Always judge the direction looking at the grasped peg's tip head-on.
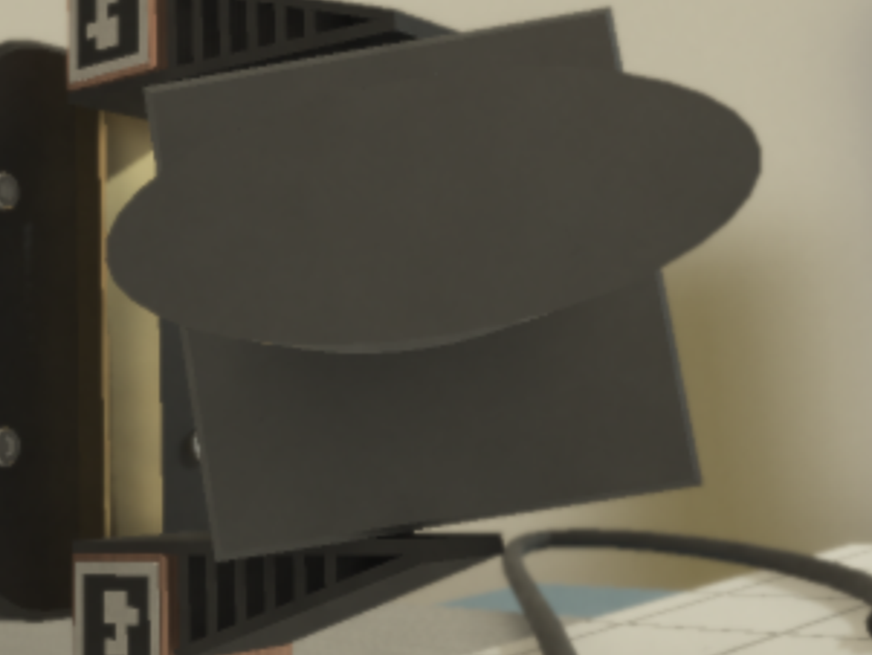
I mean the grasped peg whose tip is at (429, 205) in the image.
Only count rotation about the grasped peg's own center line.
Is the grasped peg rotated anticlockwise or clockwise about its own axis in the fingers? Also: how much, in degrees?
anticlockwise, 7°
